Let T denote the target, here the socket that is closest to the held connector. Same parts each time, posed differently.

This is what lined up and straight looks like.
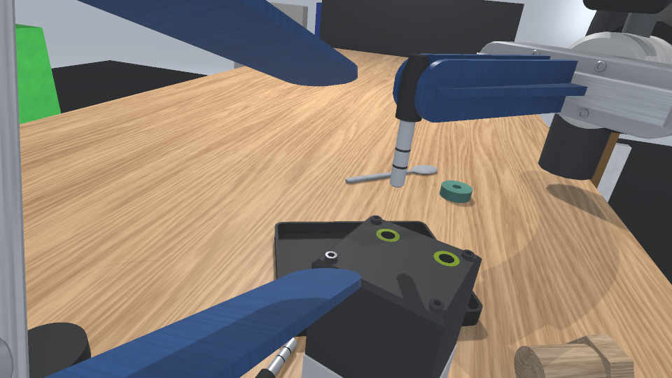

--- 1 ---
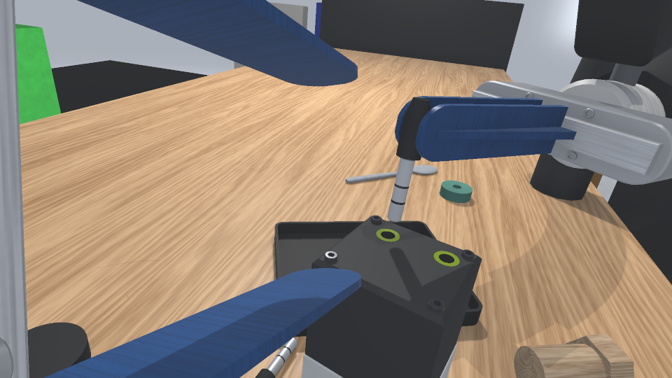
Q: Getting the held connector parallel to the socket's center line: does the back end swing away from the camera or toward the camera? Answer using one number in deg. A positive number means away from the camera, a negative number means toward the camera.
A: -5.3
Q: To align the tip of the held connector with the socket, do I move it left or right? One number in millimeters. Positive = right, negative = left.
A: -1.4
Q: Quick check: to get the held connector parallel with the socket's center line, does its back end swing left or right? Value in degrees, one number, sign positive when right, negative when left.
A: -2.6
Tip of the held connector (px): (393,220)
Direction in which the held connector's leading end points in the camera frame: [-0.15, 0.92, 0.36]

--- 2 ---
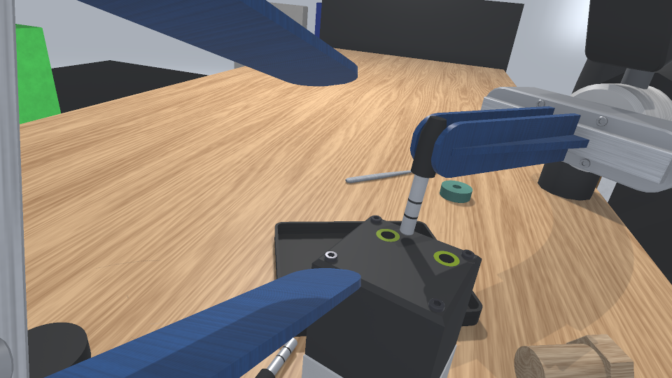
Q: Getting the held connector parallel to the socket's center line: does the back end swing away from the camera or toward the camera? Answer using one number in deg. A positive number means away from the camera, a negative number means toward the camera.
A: -3.2
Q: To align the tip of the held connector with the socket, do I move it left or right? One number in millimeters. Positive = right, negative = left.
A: -7.9
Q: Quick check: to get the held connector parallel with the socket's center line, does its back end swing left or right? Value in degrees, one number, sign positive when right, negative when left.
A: -4.0
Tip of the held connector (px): (406,233)
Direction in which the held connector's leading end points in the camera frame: [-0.17, 0.90, 0.39]

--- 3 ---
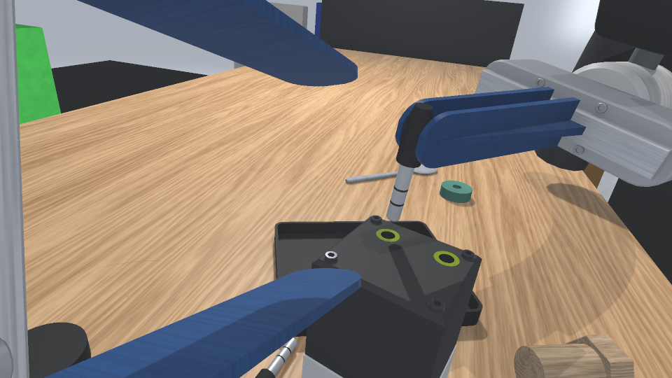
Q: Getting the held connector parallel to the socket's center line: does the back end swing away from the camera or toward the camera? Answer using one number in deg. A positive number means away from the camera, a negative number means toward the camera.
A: +6.6
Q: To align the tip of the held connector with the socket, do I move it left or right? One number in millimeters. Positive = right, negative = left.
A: -0.8
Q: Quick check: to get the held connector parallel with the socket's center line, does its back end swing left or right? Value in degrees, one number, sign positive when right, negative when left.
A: -4.5
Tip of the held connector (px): (392,218)
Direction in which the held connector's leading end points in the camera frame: [-0.14, 0.83, 0.54]

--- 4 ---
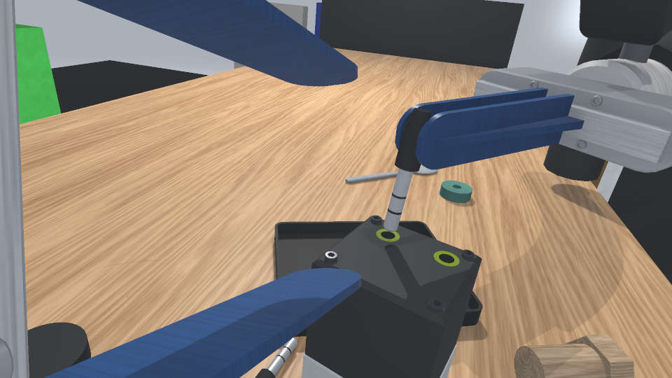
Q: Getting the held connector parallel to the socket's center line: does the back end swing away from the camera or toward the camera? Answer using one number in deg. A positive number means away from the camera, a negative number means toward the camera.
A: -4.5
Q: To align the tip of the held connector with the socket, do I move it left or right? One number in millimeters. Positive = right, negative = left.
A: -0.4
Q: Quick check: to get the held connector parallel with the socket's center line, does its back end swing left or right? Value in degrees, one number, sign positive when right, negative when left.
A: -4.9
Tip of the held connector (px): (389,229)
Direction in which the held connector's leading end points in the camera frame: [-0.19, 0.91, 0.37]

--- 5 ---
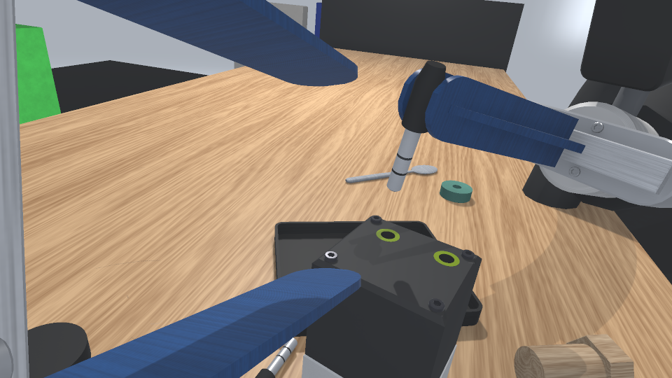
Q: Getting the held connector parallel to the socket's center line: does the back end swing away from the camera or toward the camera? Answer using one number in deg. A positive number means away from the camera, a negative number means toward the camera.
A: +9.1
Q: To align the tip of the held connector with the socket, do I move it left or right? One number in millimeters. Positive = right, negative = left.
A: +1.1
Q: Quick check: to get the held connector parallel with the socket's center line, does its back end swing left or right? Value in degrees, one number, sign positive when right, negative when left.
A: -7.8
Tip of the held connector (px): (393,188)
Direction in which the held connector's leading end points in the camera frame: [-0.19, 0.79, 0.58]

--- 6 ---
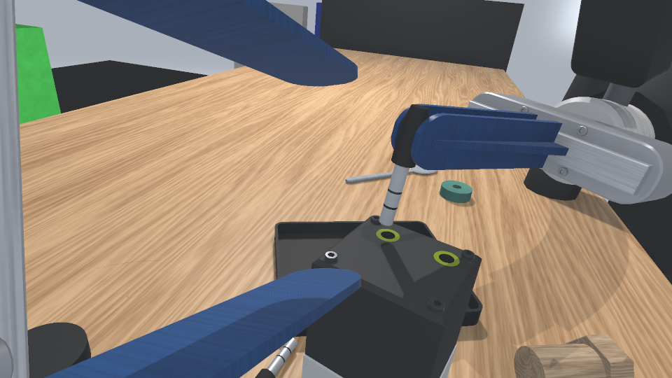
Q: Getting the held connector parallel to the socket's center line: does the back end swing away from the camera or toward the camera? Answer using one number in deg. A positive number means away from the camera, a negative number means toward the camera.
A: -3.2
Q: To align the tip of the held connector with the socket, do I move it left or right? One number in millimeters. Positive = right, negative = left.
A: +2.1
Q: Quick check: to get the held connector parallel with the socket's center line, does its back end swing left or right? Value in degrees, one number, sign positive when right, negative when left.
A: -6.1
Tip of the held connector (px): (385,223)
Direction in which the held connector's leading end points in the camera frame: [-0.20, 0.90, 0.40]

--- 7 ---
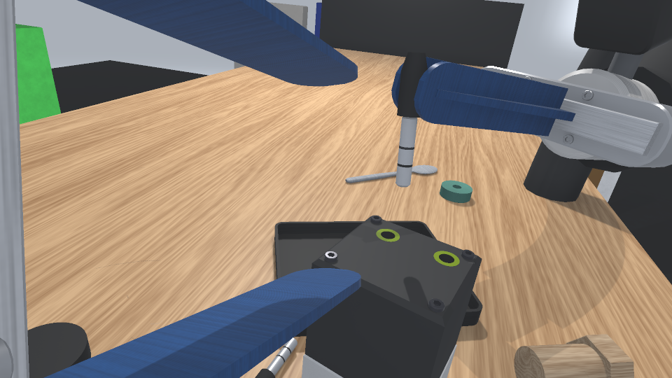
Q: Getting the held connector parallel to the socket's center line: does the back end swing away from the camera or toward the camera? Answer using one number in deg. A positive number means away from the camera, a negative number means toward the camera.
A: -6.6
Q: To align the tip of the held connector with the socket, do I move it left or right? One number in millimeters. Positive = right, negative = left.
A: -2.6
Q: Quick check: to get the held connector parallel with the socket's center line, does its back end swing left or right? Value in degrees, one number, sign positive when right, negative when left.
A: +4.1
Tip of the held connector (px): (402,185)
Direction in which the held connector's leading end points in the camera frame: [-0.04, 0.95, 0.32]
